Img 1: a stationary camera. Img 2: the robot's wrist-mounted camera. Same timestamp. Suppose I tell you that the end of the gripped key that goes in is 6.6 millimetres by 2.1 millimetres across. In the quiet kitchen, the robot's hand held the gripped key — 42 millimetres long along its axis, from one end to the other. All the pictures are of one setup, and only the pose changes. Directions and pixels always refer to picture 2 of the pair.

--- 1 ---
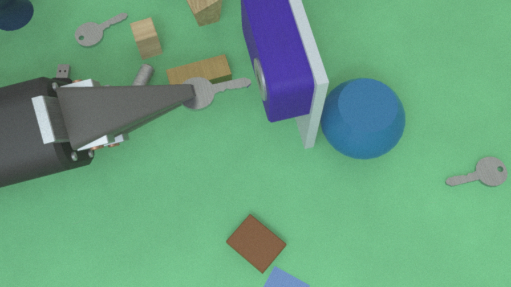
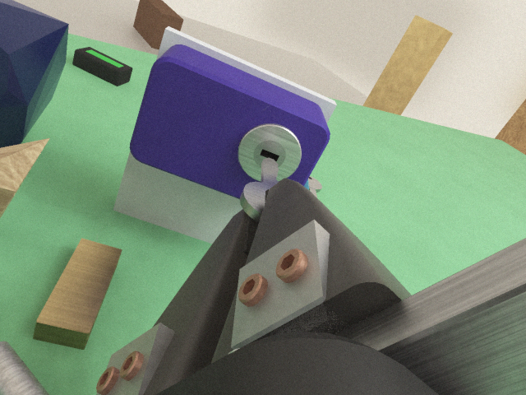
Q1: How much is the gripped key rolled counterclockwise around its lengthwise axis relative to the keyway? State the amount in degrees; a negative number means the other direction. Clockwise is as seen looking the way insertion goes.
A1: 0
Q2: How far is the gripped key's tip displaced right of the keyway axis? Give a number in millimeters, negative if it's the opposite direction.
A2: 0
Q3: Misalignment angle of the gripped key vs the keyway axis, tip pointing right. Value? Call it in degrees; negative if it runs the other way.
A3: 0
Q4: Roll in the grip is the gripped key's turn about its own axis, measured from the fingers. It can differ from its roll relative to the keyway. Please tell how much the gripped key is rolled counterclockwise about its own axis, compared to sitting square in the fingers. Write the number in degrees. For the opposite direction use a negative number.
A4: +24
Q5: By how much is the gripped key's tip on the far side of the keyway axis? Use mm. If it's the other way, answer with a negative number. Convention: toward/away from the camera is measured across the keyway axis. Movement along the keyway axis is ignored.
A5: 0
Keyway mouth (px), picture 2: (269, 155)

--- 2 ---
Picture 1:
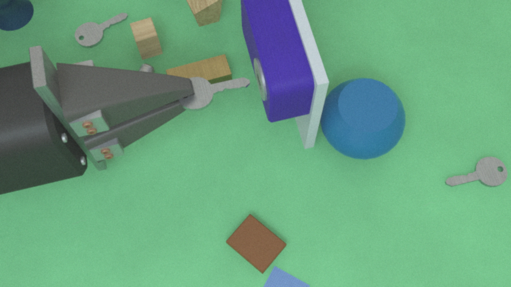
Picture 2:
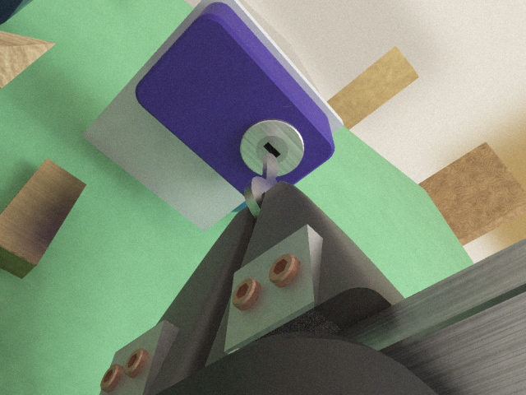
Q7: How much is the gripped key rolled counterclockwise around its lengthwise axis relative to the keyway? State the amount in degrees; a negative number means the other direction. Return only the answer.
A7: 0
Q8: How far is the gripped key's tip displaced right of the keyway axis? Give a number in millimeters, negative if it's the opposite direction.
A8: 0
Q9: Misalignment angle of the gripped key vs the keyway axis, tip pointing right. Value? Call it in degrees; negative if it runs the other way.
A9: 0
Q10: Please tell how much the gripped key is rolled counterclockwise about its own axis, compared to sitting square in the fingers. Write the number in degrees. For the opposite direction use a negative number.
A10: 0
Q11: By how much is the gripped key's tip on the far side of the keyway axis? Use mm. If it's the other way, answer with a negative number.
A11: 0
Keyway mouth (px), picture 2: (271, 150)

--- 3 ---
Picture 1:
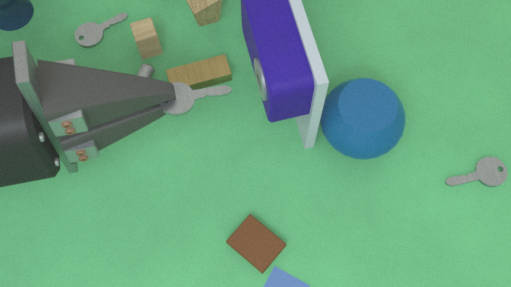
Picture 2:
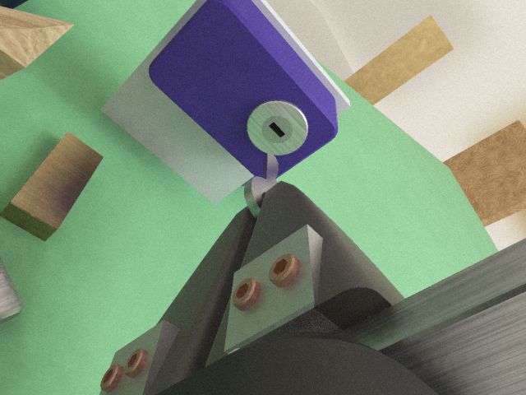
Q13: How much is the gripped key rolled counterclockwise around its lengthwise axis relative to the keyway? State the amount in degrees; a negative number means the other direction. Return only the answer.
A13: 0
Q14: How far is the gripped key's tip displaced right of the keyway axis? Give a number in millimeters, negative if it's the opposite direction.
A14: 0
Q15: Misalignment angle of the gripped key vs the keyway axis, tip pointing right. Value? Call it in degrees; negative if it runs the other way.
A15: -3
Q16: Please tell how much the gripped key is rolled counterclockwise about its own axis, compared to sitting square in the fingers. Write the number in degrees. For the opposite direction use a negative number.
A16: 0
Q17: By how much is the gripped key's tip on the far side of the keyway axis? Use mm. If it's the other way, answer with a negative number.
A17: +2
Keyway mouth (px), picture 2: (277, 129)

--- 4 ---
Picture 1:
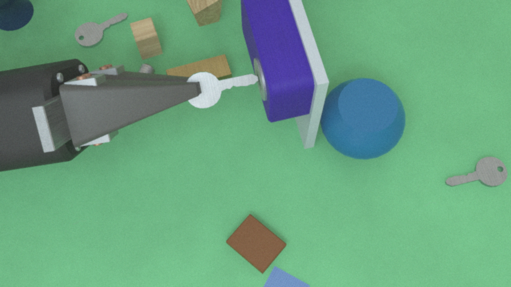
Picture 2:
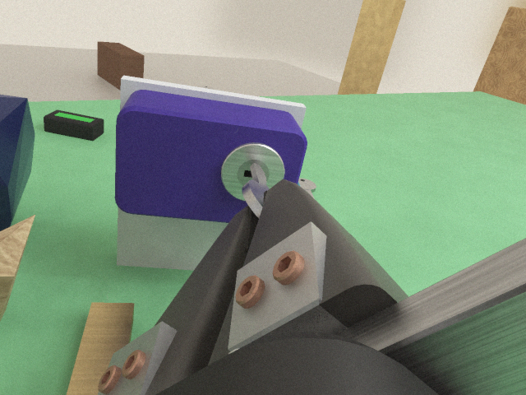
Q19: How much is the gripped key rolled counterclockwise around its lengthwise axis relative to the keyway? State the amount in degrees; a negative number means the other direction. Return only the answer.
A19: -36
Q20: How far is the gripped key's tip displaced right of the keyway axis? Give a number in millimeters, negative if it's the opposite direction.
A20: +2
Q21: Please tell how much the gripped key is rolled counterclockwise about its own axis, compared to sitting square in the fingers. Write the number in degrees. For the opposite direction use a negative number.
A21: 0
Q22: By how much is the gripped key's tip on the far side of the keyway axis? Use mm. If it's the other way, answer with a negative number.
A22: -3
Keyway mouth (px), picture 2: (253, 174)

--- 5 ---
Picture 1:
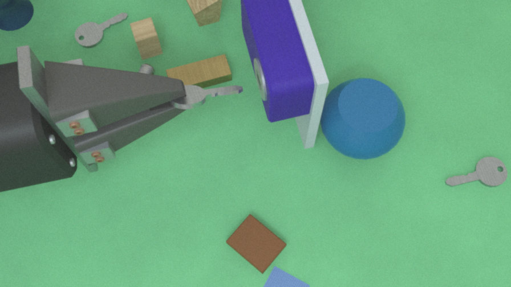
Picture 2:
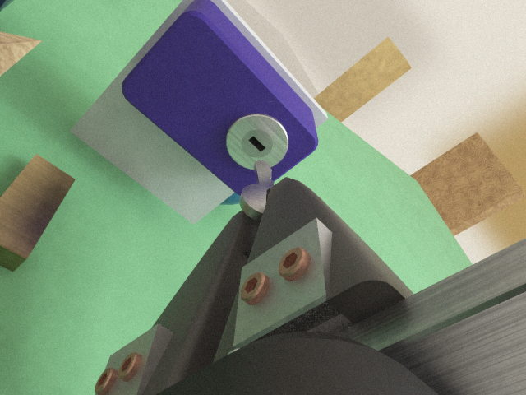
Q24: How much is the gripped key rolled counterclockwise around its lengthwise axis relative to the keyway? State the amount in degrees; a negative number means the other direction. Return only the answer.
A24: +30
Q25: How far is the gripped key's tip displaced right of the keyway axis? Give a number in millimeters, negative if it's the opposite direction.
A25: +2
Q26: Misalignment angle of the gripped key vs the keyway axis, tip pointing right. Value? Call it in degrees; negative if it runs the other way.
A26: -6
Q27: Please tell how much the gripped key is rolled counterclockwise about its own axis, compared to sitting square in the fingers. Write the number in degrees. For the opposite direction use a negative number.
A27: +30
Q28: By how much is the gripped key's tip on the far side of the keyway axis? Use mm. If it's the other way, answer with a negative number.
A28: +2
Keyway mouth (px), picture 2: (257, 144)
